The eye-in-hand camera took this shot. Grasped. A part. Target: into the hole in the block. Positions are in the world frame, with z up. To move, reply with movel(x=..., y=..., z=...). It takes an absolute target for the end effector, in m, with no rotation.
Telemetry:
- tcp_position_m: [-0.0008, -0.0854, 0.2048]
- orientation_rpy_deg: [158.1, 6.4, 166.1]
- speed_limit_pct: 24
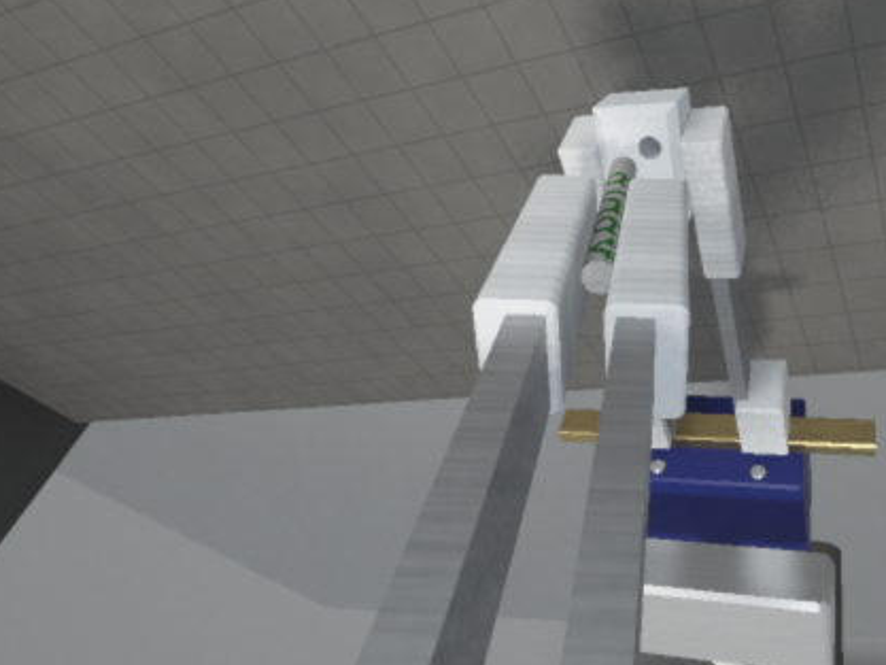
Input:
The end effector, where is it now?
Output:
[-0.0008, -0.0854, 0.2048]
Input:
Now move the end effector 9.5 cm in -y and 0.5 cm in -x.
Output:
movel(x=-0.0058, y=-0.1804, z=0.2048)
